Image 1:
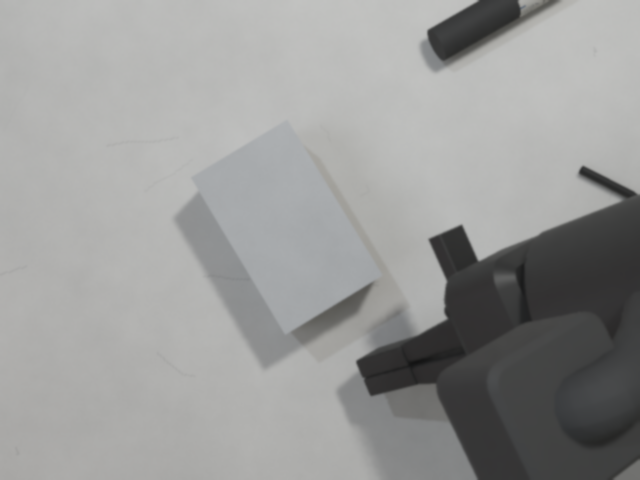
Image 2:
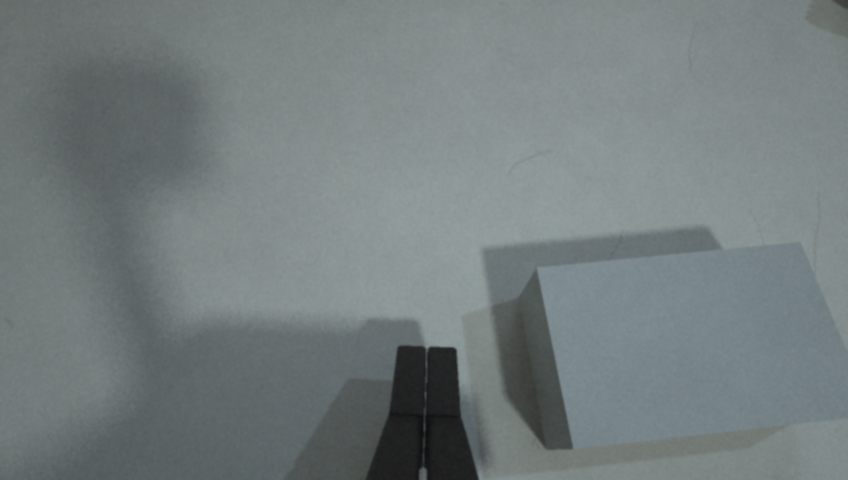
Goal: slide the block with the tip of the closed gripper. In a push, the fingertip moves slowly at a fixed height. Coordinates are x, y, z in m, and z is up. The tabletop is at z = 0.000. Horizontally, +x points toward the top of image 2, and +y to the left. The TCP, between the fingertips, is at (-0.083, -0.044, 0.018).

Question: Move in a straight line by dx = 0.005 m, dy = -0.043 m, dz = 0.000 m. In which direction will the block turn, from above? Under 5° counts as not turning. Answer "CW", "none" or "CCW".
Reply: none
